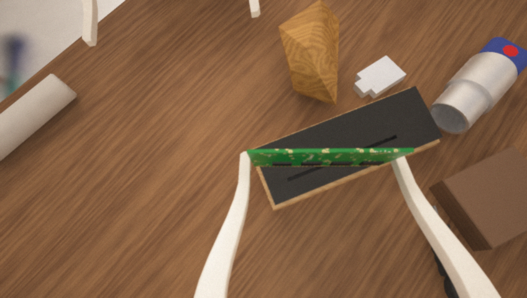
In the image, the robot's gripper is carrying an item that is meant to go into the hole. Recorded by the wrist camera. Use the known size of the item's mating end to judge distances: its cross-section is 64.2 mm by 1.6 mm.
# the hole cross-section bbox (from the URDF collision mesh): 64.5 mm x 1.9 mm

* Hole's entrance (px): (342, 157)
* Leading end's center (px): (315, 165)
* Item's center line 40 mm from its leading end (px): (329, 151)
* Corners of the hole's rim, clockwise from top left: (288, 177), (394, 135), (396, 138), (289, 181)
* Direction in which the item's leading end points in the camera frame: [0.04, 0.19, 0.98]
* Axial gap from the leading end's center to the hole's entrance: 5 mm
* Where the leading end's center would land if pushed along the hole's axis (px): (314, 166)
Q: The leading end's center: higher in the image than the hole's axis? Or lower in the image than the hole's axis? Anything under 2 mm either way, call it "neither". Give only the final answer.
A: Lower
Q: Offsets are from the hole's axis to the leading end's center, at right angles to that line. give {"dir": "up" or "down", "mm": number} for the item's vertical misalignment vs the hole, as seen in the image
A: {"dir": "down", "mm": 5}
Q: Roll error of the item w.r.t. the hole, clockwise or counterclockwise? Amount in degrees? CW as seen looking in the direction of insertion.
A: Clockwise, 21.7 degrees
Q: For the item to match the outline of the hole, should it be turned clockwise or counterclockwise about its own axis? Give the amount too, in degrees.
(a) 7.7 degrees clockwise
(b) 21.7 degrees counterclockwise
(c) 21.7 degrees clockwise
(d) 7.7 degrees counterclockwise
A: b
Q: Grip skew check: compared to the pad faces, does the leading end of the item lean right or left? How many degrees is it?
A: Right, 2.4 degrees
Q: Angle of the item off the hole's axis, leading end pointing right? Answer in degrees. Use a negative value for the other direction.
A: 2.0
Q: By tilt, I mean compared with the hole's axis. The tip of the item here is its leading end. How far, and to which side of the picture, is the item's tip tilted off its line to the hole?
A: 2.0° to the right
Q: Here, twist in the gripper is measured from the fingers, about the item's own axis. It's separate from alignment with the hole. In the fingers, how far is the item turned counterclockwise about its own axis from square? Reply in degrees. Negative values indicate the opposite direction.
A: 0.0
